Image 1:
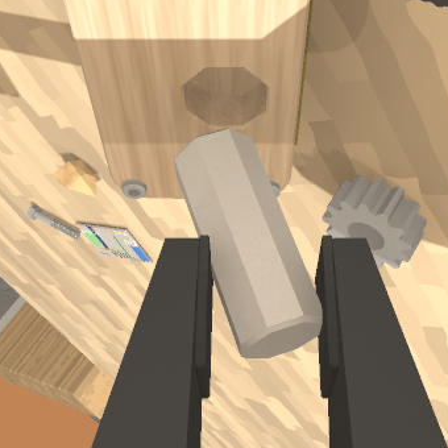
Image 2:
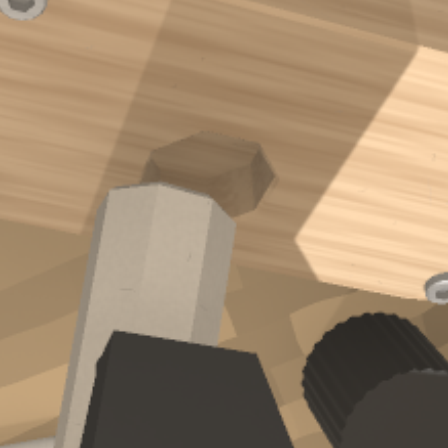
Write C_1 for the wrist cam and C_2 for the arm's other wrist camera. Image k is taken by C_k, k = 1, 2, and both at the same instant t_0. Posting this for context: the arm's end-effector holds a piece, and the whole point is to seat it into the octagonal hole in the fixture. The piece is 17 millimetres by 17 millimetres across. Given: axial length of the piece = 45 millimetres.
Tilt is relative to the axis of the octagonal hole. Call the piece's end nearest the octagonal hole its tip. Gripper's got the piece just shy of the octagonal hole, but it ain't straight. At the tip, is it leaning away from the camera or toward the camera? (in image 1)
Toward
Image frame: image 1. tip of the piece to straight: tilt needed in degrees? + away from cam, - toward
+4°
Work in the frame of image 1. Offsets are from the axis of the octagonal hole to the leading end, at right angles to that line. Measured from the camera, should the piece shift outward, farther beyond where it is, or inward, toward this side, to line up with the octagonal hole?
Inward
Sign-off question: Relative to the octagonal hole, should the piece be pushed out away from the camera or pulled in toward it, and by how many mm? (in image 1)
In toward the camera, 7.1 mm
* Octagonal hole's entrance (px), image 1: (225, 100)
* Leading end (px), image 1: (212, 154)
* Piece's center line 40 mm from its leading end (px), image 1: (275, 318)
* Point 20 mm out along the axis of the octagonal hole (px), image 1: (223, 176)
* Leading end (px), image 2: (166, 210)
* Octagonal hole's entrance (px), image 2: (206, 184)
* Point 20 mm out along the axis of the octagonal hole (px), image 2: (212, 301)
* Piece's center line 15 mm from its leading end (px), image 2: (148, 319)
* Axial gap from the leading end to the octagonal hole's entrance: 8.8 mm
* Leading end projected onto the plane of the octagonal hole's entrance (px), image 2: (165, 159)
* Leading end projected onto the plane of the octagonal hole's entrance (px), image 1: (213, 122)
